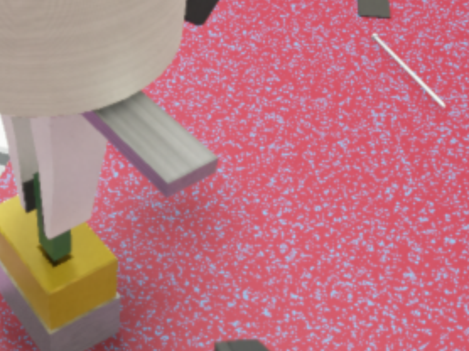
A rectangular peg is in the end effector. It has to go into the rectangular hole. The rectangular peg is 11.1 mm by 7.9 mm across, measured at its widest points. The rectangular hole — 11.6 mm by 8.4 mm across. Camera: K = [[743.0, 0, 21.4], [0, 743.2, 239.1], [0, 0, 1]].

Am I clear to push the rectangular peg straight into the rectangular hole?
Yes. It's lined up and straight, so guide it straight in.
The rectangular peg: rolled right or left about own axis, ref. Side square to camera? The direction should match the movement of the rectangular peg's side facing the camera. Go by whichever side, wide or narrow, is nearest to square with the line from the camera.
Right
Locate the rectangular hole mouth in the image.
(55, 252)
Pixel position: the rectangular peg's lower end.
(55, 248)
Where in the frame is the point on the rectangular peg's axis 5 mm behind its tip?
(54, 239)
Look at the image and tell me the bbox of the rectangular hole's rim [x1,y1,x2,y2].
[38, 237, 72, 266]
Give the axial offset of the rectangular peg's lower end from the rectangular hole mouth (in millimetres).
2.2
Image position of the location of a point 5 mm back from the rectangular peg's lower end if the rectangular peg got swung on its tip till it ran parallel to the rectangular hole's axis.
(54, 239)
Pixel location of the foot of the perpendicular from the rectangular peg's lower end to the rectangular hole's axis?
(54, 248)
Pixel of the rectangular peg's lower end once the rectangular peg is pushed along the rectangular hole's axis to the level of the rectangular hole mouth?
(55, 251)
